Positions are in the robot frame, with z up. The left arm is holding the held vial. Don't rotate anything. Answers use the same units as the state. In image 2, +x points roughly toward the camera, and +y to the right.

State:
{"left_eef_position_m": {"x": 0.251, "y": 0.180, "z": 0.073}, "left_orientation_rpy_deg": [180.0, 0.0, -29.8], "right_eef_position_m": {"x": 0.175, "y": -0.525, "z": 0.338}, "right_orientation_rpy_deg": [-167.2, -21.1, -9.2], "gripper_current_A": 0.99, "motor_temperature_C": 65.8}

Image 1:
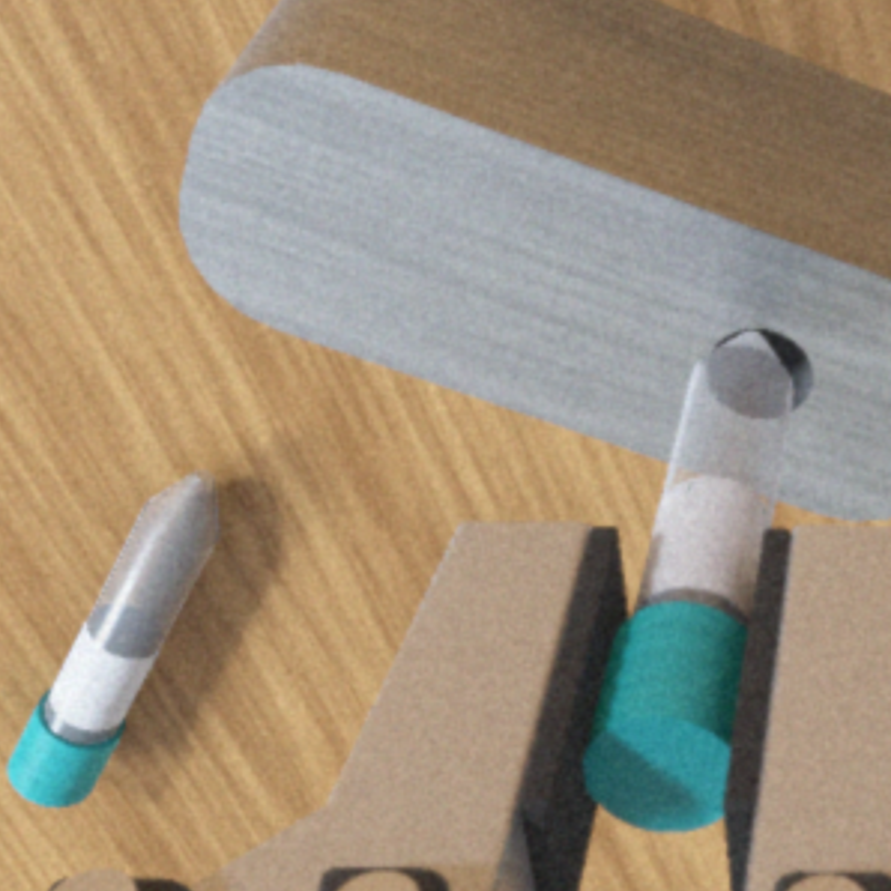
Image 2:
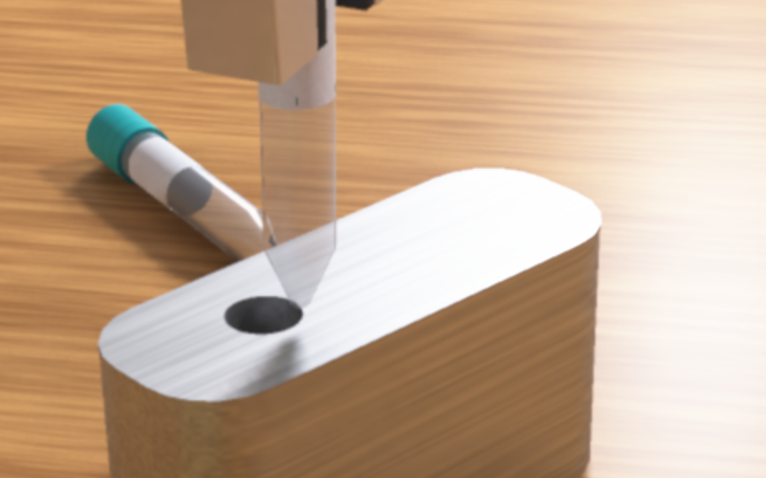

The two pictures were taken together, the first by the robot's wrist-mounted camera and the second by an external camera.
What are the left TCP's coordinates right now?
{"x": 0.251, "y": 0.180, "z": 0.073}
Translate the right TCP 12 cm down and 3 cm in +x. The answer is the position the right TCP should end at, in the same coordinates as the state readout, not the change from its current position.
{"x": 0.205, "y": -0.525, "z": 0.218}
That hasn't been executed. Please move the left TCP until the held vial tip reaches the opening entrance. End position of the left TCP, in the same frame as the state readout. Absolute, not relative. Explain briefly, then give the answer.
Now at {"x": 0.251, "y": 0.180, "z": 0.073}
Move by {"x": -0.002, "y": -0.004, "z": -0.002}
x: 0.251 - 0.002 = 0.249
y: 0.180 - 0.004 = 0.176
z: 0.073 - 0.002 = 0.071
Final answer: {"x": 0.249, "y": 0.176, "z": 0.071}
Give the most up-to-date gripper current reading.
0.99 A
